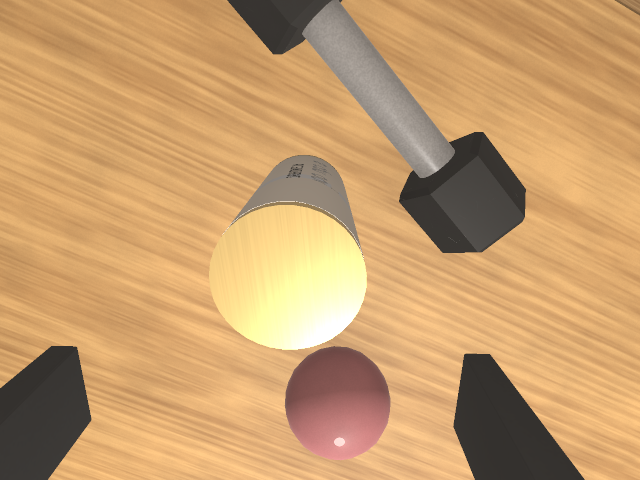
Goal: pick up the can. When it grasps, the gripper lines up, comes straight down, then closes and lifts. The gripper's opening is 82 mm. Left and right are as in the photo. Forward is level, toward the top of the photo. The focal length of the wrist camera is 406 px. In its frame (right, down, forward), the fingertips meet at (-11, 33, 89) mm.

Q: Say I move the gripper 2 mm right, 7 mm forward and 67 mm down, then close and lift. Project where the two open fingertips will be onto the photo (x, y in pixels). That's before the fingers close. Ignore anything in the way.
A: (186, 251) and (407, 255)

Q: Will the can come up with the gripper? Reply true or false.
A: true
